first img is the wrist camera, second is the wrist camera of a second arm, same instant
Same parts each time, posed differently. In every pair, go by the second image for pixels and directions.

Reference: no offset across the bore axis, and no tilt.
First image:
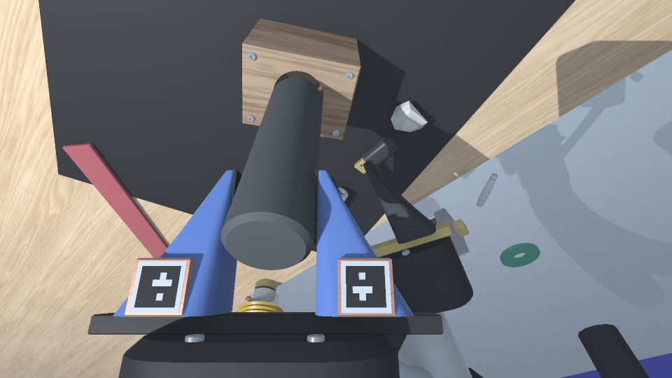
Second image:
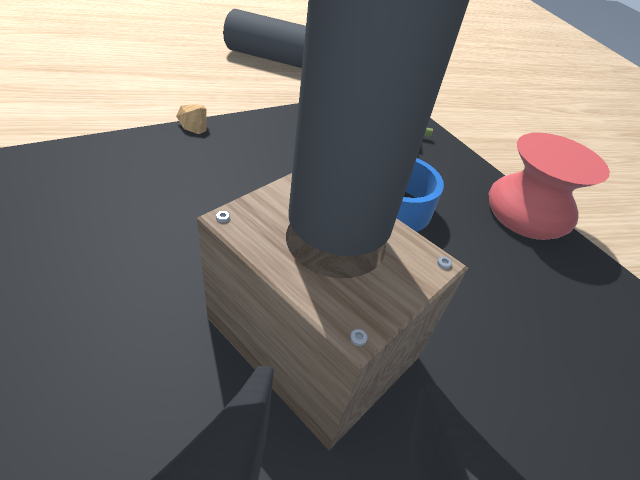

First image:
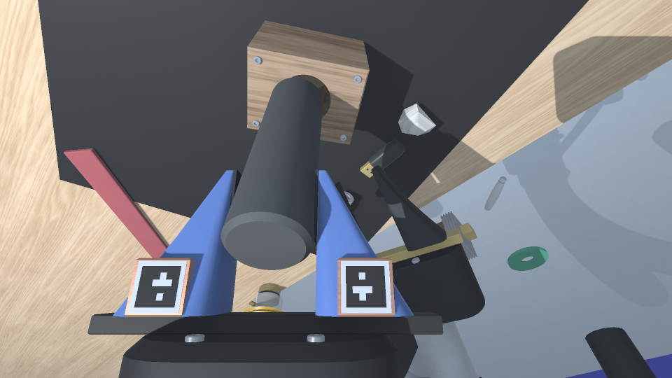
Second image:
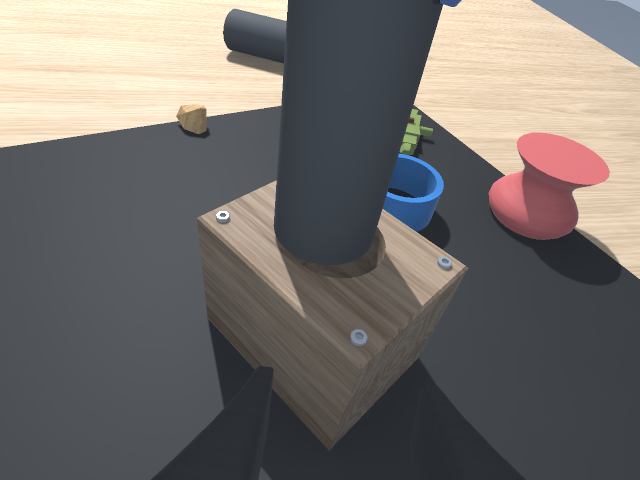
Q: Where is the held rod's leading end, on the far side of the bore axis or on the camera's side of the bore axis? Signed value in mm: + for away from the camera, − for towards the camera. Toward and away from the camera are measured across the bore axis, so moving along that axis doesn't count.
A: 1.5

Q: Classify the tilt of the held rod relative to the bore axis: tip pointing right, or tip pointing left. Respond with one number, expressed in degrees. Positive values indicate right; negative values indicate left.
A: 0

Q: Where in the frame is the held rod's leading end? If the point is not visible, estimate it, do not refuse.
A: (323, 232)

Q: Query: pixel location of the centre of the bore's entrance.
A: (336, 239)

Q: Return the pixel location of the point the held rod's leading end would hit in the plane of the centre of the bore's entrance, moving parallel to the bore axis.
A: (323, 233)

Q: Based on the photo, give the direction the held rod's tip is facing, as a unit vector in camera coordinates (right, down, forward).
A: [-0.12, 0.70, 0.70]

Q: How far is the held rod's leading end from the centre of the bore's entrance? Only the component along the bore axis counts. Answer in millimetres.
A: 0.5 mm

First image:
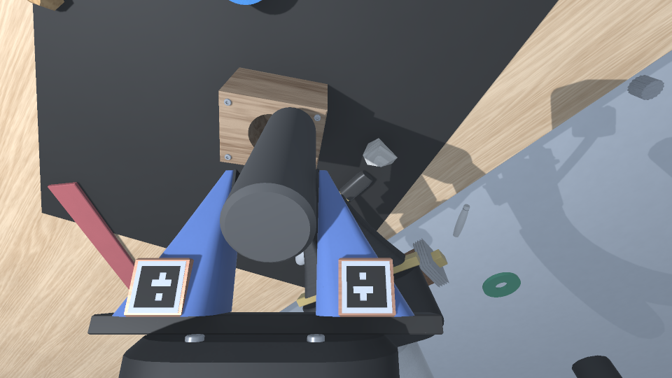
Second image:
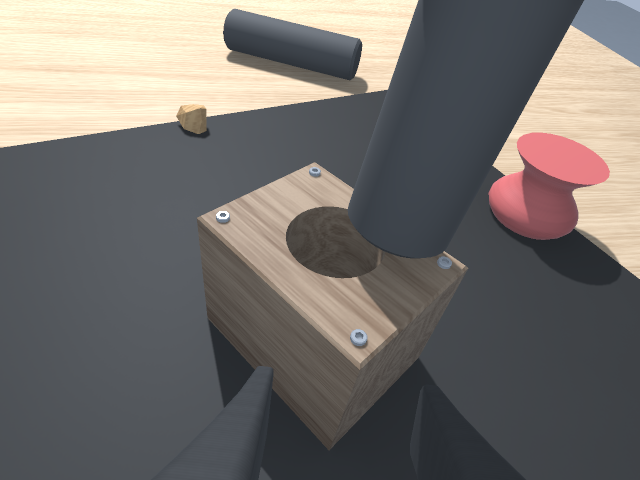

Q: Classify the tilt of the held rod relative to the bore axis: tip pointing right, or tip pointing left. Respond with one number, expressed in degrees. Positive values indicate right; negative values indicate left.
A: -5

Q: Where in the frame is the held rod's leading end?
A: (396, 227)

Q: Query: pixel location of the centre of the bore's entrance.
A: (336, 239)

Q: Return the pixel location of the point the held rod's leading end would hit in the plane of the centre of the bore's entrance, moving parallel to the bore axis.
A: (389, 248)

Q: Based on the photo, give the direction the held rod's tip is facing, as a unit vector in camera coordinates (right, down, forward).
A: [-0.24, 0.76, 0.60]

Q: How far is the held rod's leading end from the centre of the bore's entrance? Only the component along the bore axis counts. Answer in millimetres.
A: 8.4 mm

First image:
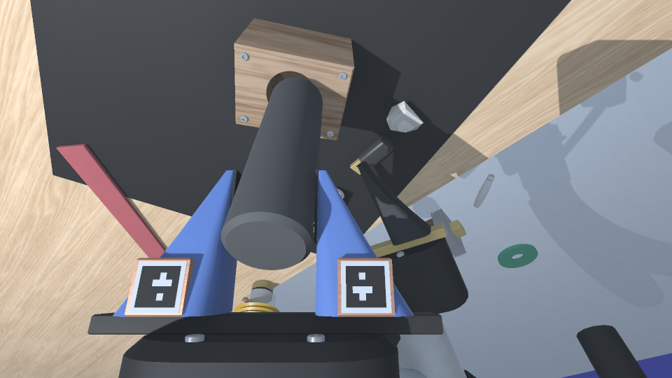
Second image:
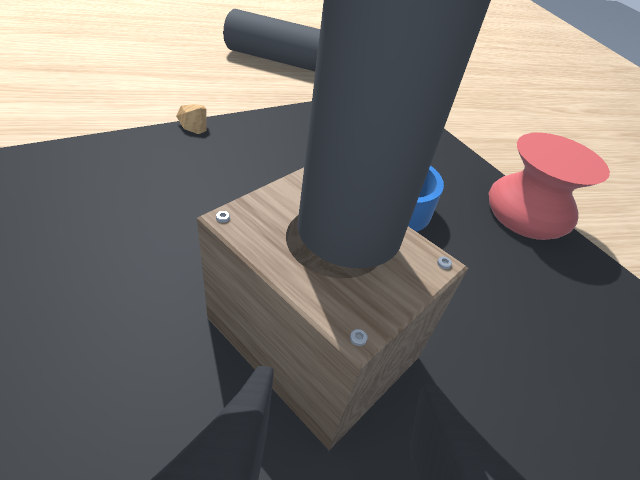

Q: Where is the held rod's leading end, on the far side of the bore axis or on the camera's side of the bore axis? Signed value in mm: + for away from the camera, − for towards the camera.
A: -1.9

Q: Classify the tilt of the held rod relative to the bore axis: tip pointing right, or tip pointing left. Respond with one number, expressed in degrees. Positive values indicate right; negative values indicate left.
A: 0

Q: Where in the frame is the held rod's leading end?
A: (348, 233)

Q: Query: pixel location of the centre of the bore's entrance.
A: (336, 239)

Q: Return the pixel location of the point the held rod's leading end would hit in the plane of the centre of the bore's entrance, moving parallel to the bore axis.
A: (345, 246)

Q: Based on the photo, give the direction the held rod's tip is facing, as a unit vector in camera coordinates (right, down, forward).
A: [-0.12, 0.70, 0.70]

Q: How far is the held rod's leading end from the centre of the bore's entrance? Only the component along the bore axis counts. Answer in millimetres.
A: 5.2 mm

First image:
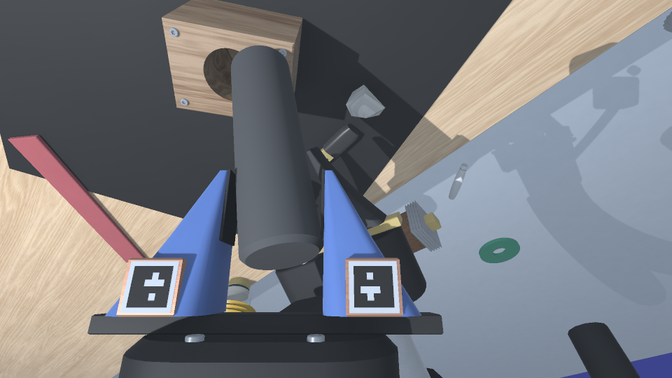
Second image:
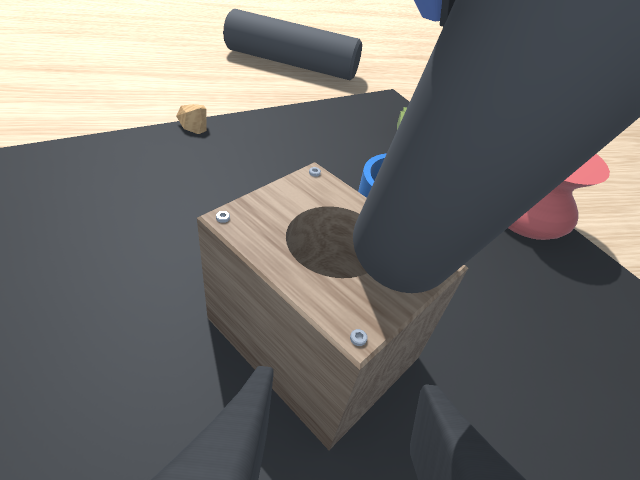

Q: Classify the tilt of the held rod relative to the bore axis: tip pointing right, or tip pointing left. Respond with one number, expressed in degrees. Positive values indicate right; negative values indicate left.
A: -6

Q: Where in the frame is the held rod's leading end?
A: (403, 244)

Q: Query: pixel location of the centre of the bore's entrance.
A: (336, 239)

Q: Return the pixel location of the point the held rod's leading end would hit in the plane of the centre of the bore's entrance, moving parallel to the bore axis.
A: (398, 257)

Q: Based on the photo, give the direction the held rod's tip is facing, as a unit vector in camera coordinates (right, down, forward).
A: [-0.12, 0.41, 0.90]

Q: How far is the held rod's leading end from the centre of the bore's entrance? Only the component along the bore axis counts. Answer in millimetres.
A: 5.2 mm
